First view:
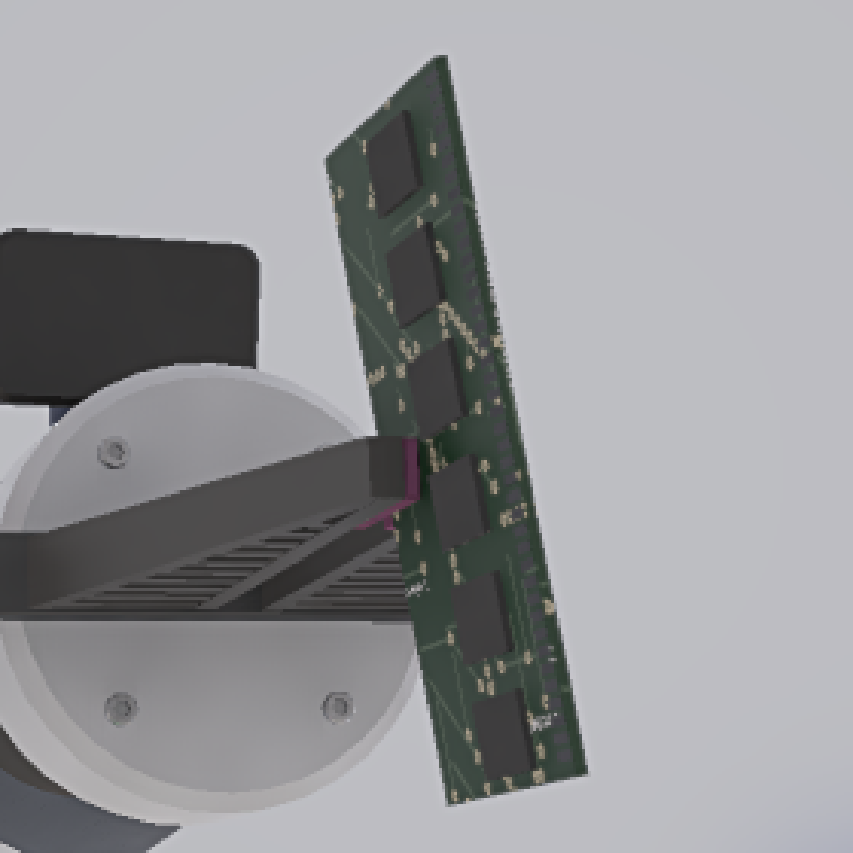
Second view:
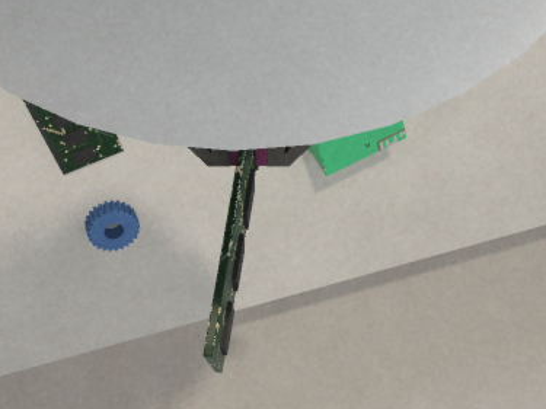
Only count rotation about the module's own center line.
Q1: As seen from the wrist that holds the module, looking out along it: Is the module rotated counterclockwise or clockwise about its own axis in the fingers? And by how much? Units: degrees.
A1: Clockwise, 9 degrees
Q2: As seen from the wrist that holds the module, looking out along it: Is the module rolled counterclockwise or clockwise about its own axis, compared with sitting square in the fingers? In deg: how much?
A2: Clockwise, 9 degrees
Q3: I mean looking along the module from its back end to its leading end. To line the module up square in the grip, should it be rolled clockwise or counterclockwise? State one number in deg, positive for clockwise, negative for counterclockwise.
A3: -9
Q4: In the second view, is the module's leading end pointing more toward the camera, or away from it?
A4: Away
